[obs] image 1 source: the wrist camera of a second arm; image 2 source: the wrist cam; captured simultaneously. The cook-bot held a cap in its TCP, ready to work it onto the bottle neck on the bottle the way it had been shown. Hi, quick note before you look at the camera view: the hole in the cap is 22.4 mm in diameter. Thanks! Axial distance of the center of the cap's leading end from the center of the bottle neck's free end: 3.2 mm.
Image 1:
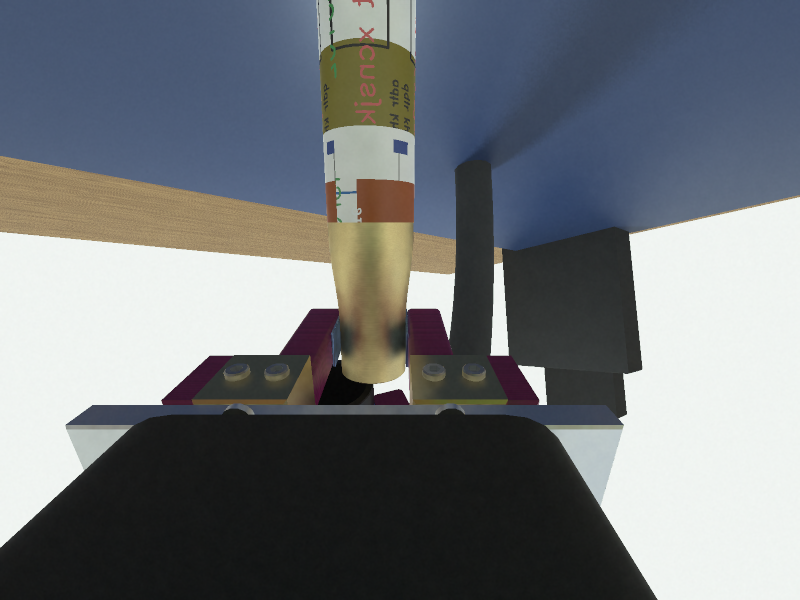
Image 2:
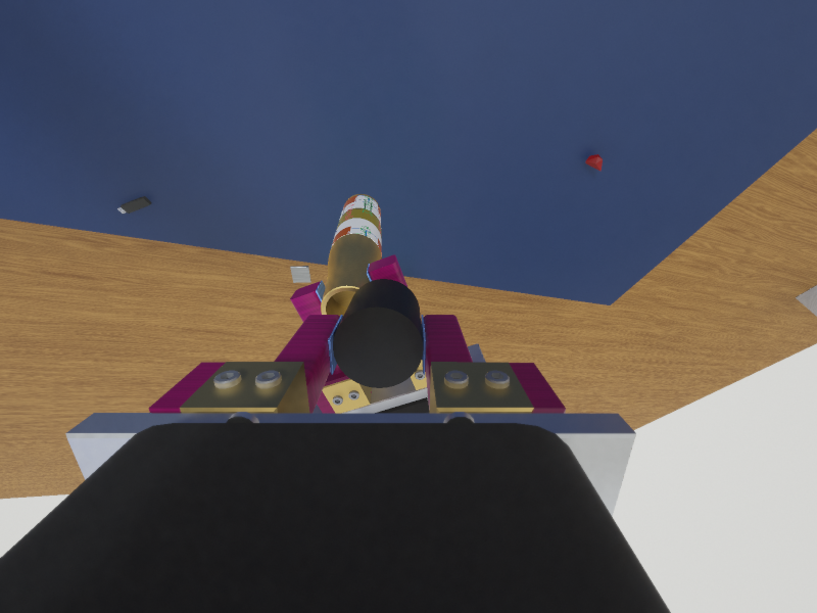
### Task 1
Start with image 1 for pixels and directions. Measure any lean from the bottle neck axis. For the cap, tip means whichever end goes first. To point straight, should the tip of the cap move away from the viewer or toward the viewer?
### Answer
away

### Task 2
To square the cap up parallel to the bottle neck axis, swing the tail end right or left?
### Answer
Left

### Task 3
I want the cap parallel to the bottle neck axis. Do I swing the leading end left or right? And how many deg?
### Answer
Right, 2°

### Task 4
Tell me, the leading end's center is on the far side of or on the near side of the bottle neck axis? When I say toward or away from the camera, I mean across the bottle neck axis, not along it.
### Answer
Near side

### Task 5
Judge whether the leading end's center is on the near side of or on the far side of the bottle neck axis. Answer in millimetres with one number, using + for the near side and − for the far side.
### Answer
2

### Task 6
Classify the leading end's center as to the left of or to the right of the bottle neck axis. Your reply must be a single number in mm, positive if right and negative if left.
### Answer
-14

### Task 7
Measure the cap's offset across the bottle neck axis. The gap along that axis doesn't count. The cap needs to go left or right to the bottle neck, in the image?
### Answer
Right
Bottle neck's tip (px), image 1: (373, 369)
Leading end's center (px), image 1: (332, 384)
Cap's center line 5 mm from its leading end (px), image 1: (334, 395)
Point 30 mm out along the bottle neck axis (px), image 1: (375, 446)
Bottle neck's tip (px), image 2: (348, 310)
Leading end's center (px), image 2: (384, 312)
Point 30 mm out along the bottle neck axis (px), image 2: (341, 362)
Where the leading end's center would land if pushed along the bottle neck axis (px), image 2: (384, 308)
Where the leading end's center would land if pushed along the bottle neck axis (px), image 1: (332, 375)
